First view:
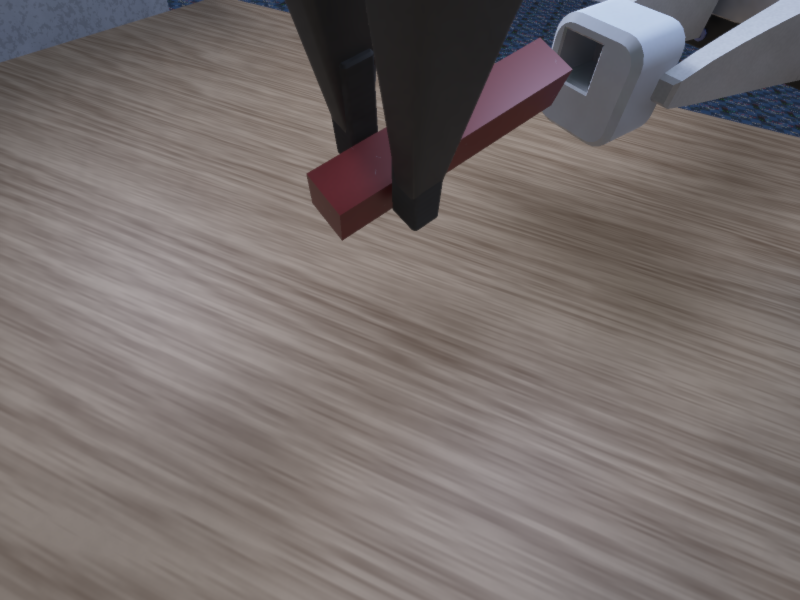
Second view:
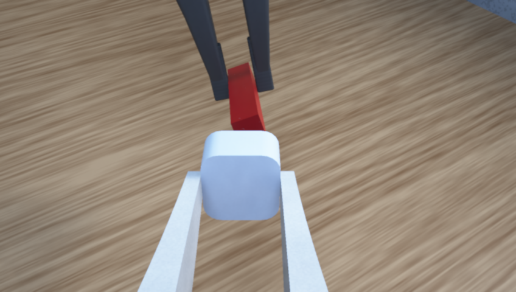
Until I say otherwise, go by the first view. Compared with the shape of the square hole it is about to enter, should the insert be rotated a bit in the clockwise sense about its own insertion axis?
No

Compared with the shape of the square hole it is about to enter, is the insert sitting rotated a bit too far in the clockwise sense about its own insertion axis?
Yes

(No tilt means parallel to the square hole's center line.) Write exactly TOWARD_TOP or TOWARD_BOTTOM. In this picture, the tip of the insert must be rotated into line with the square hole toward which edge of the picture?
TOWARD_BOTTOM

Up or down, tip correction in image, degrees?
Down 7.8°

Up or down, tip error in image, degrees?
Up 7.8°

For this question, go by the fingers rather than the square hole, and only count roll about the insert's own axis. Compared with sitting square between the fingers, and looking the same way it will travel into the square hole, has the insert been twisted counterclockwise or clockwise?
clockwise

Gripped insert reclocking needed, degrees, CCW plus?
+8.4°

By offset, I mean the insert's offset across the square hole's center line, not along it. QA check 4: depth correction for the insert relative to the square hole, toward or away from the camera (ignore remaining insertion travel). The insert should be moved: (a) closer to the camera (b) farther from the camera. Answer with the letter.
b

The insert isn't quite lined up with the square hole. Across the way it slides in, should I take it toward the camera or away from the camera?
away
